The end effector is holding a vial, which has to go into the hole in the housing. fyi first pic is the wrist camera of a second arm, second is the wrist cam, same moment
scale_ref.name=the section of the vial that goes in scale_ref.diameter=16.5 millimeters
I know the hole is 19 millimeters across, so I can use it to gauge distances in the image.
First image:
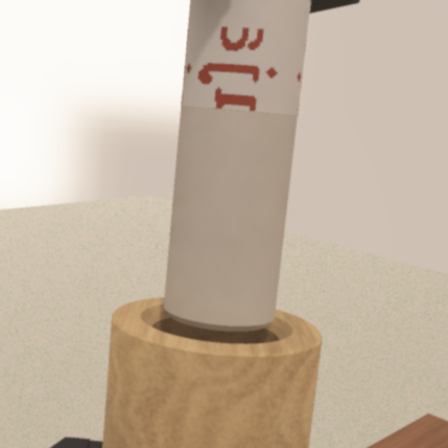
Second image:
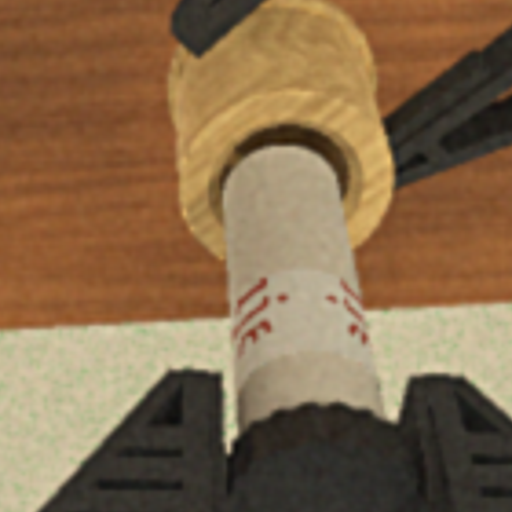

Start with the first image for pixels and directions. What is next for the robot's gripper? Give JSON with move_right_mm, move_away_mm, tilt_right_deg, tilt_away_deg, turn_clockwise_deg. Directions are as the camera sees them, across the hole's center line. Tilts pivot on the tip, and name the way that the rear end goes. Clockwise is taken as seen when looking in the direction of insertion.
{"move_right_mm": -0.2, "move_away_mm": -0.8, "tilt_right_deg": 0, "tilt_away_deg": 0, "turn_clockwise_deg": 0}
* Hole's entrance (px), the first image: x=216, y=321
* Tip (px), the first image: x=218, y=317
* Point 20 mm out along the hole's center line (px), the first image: x=229, y=186
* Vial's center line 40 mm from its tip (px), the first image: x=245, y=40
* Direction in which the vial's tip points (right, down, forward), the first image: [-0.08, 0.98, 0.18]
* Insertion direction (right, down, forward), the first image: [-0.08, 0.98, 0.19]
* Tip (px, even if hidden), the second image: x=280, y=192
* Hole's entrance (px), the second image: x=285, y=188
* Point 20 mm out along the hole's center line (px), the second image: x=297, y=269
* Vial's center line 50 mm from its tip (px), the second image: x=311, y=434
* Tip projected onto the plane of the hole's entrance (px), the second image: x=280, y=190
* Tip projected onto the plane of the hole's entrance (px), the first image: x=217, y=320

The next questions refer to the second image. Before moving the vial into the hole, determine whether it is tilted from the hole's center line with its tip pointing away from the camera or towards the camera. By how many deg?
0°

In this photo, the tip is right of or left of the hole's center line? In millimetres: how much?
Left, 1 mm

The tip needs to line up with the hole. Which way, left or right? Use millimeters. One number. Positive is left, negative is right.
-1
